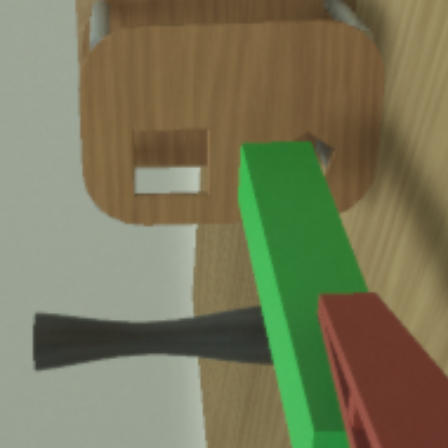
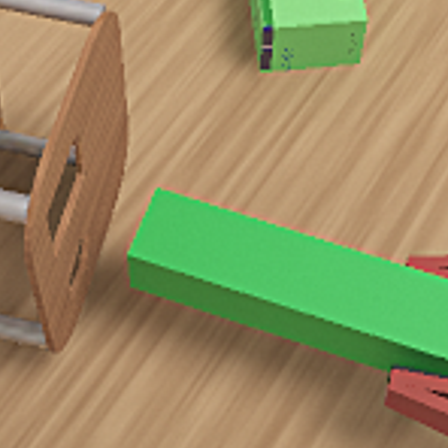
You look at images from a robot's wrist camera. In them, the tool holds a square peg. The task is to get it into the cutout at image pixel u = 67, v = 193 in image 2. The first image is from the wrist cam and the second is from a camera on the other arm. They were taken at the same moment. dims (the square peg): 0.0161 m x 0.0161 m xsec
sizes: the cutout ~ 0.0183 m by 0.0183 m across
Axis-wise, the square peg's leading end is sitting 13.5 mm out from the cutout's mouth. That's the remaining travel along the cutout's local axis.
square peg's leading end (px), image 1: (273, 170)
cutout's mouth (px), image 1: (171, 163)
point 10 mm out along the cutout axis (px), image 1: (174, 183)
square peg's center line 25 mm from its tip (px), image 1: (293, 238)
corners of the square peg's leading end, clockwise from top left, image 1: (241, 142), (310, 141), (304, 198), (237, 199)
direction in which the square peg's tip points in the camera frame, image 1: [-0.01, -0.45, 0.89]
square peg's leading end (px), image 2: (143, 237)
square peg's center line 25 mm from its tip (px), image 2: (253, 272)
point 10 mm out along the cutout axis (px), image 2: (115, 204)
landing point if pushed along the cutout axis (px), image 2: (82, 224)
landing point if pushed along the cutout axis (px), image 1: (264, 145)
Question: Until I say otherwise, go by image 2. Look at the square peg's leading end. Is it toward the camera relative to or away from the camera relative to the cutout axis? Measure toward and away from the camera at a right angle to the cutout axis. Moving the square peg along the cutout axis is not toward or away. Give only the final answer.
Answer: away
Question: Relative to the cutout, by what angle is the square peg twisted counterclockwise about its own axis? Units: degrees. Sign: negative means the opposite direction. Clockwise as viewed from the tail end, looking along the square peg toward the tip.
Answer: -1
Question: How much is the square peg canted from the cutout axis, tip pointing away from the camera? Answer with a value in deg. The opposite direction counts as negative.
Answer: 3
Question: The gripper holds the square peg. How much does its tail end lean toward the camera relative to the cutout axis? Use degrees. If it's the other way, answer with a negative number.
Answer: 3
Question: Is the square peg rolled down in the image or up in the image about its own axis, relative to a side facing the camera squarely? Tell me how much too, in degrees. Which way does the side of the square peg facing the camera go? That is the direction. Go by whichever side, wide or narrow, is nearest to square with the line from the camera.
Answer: 23° up
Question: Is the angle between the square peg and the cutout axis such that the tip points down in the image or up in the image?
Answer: up
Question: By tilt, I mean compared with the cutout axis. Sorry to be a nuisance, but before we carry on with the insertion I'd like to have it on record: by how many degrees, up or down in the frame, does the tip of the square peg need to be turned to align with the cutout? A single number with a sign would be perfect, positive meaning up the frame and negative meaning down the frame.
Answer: -5°
